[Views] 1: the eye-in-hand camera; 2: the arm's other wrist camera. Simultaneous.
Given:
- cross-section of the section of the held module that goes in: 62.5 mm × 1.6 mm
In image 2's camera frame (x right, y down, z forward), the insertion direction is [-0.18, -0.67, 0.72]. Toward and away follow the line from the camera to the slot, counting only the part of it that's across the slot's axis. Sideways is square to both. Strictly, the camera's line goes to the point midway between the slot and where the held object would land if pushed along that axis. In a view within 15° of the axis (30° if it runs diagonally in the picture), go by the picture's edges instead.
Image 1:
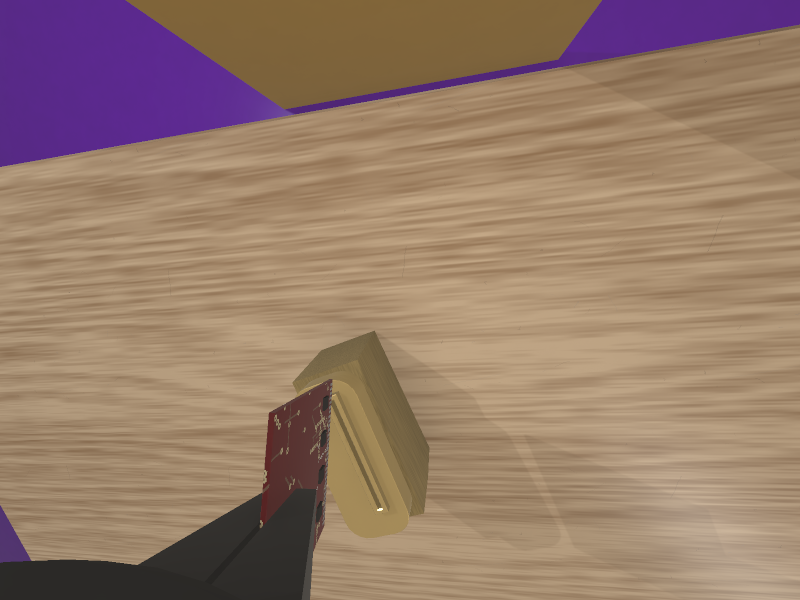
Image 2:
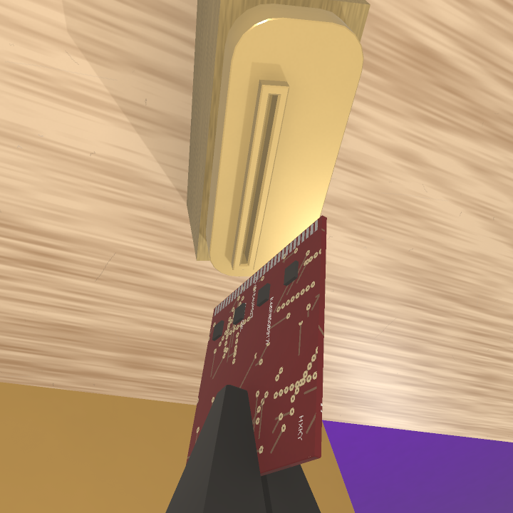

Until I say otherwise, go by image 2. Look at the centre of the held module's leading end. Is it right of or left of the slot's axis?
left

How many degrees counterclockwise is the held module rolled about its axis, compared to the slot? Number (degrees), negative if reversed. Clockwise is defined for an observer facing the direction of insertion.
-23

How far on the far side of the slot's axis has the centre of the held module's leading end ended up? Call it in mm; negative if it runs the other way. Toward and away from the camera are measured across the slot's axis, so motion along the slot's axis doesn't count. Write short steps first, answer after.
Image 2: leading end at [262, 268], slot at [257, 191]
Image 1: leading end at [327, 450], slot at [355, 456]
Let g be the gap along the axis, d the offset away from image 2's camera, and s the offset to the right in image 2
s ≈ -5.4 mm
In image 2 it looks 23.3 mm out along the axis: 0.6 g + 0.8 d + 0.02 s = 23.3
In image 1 it looks 3.1 mm out along the axis: 0.66 g - 0.28 d + 0.7 s = 3.1
Solving: g = 17.3 mm, d = 16.3 mm
=> +16.3

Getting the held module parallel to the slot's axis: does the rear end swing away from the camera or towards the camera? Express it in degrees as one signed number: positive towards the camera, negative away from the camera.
+6

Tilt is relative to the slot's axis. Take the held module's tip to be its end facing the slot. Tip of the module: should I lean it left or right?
Left.

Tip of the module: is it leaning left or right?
Right.

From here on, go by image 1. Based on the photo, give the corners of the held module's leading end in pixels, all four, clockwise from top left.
[329, 381], [332, 381], [324, 522], [321, 522]

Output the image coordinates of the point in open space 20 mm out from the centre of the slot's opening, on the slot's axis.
[341, 486]

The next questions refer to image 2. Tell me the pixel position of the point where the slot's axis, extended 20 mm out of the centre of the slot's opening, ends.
[270, 231]

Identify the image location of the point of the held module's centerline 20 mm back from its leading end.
[256, 324]

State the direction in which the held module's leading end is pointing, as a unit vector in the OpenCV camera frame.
[0.10, -0.79, 0.60]

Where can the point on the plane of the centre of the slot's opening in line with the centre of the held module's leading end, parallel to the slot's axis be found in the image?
[252, 233]

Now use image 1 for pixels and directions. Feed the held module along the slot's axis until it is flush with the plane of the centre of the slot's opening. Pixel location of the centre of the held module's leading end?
[341, 427]

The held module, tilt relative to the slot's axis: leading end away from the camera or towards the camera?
away
